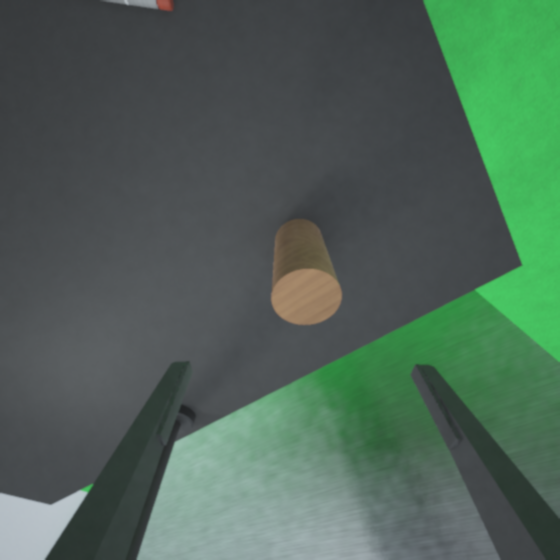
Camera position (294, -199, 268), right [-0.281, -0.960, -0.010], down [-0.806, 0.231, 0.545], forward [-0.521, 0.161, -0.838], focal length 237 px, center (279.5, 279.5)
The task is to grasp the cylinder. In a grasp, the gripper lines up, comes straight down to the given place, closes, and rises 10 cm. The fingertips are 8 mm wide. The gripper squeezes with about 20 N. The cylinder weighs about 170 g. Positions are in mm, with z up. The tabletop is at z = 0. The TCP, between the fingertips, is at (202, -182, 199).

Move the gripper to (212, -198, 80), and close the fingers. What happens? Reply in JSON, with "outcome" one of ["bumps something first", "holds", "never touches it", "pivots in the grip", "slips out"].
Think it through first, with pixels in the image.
Open fingertips: (247, 236) and (367, 237)
Their height above the table: 80 mm
Way in: clear.
Between the pads: nothing. They close 7 mm to the side of it.
Answer: {"outcome": "never touches it"}
